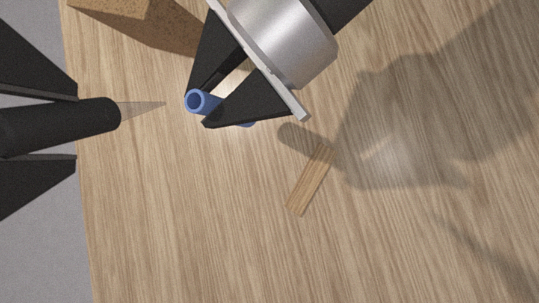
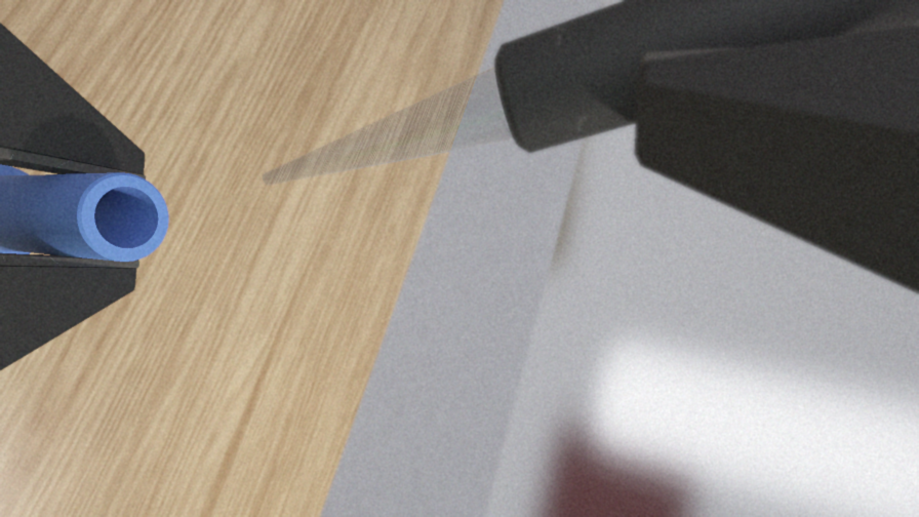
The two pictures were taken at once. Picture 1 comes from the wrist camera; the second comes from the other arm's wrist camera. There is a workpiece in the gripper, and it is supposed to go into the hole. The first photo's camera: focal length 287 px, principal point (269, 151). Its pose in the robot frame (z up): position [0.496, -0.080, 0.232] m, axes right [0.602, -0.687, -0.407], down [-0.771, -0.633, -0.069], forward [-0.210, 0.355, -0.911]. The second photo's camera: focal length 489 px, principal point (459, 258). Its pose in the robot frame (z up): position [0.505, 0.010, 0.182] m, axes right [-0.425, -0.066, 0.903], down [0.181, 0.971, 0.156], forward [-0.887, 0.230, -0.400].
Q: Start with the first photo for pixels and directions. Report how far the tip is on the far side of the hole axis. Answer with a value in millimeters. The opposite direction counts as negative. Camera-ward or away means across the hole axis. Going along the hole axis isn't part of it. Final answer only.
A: -3.9

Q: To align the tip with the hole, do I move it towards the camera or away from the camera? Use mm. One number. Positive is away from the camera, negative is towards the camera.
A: 3.9

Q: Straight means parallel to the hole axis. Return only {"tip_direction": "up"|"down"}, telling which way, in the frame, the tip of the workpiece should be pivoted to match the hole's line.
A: {"tip_direction": "down"}

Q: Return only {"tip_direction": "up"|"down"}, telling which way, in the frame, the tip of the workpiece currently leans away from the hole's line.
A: {"tip_direction": "up"}

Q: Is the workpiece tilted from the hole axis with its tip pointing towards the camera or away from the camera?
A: Away

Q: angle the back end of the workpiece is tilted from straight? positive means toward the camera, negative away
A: +9°
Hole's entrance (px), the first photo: (194, 100)
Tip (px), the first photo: (164, 103)
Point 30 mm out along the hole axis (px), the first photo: (156, 90)
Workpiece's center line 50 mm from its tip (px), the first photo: (70, 121)
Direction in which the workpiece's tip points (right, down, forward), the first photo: [0.25, -0.27, 0.93]
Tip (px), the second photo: (266, 179)
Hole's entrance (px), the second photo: (128, 217)
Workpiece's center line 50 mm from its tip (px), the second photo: (648, 58)
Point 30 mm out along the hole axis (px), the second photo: (271, 222)
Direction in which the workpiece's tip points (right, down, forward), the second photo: [-0.93, 0.21, 0.31]
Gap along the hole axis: 27.1 mm
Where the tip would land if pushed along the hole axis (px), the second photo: (140, 180)
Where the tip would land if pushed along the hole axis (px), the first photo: (197, 110)
